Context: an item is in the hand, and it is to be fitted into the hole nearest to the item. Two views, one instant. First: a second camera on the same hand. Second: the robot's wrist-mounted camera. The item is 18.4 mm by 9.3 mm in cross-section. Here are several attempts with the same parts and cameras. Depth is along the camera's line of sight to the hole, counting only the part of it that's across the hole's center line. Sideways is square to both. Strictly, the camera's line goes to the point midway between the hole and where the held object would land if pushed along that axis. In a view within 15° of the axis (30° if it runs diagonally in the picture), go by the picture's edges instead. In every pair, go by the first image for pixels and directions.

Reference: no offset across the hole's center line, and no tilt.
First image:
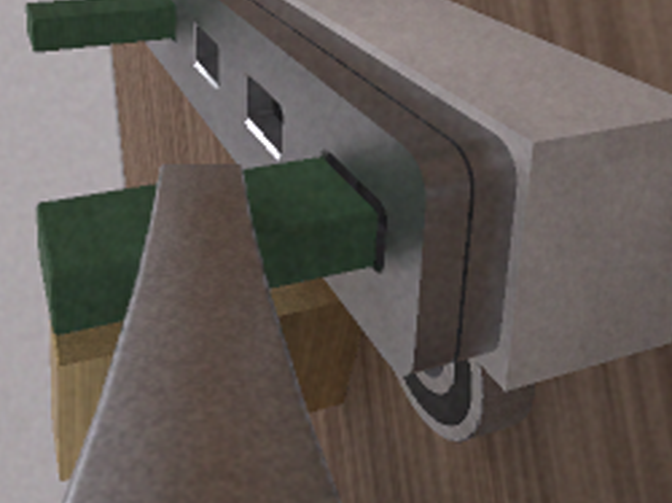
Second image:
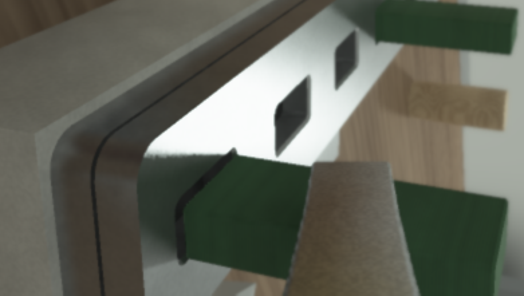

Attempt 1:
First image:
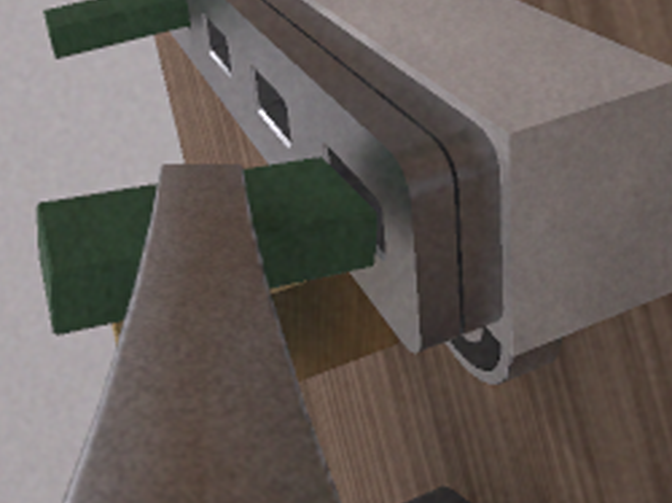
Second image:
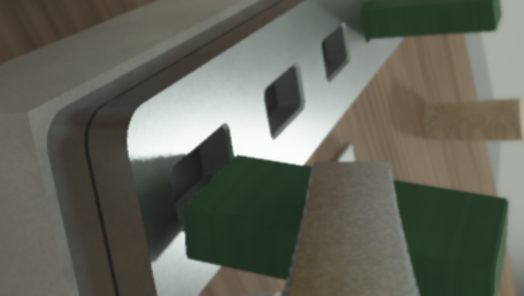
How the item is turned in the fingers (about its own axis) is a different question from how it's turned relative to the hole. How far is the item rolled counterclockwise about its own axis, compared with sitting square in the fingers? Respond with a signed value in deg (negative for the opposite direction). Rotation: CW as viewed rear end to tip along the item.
0
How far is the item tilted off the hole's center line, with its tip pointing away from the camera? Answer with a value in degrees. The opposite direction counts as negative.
7
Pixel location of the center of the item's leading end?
(347, 207)
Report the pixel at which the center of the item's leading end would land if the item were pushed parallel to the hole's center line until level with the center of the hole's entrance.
(365, 201)

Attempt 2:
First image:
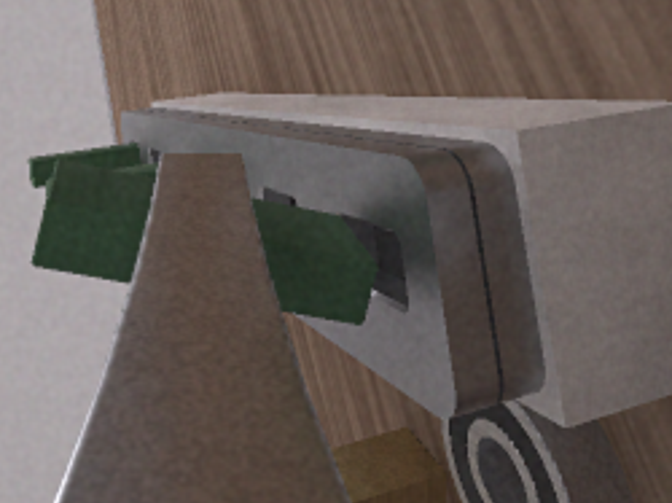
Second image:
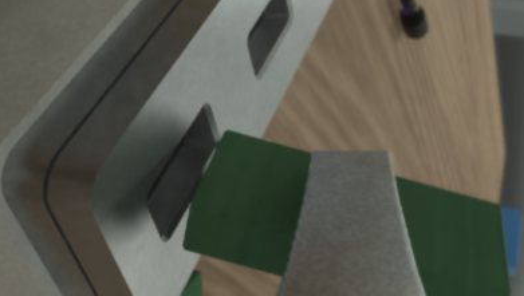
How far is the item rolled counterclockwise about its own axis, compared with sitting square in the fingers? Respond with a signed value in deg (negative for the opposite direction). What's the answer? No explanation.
10
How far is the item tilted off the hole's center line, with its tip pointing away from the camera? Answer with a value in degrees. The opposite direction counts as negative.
-1
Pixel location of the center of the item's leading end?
(351, 266)
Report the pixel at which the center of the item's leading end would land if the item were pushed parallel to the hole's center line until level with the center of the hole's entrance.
(375, 261)

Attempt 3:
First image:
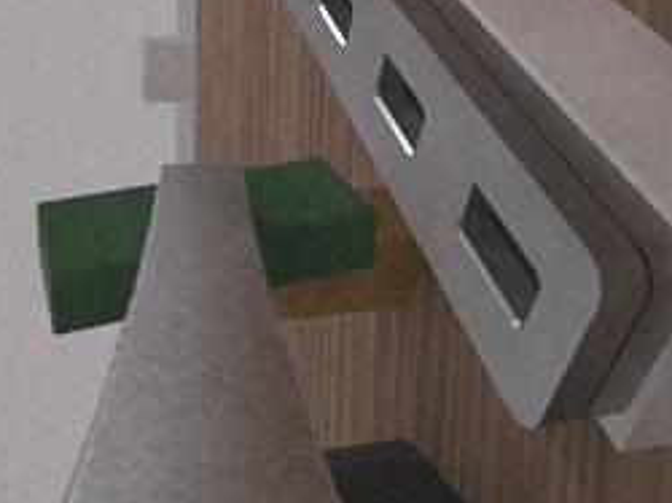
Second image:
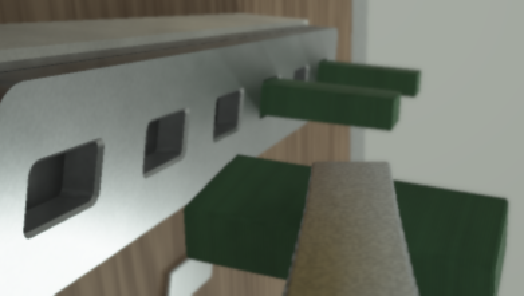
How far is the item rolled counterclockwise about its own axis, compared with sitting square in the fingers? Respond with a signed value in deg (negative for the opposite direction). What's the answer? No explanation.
0
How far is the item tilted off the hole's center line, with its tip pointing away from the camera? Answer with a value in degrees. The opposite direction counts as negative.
4
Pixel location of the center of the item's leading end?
(347, 207)
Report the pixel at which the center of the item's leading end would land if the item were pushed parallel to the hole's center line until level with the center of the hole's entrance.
(468, 197)
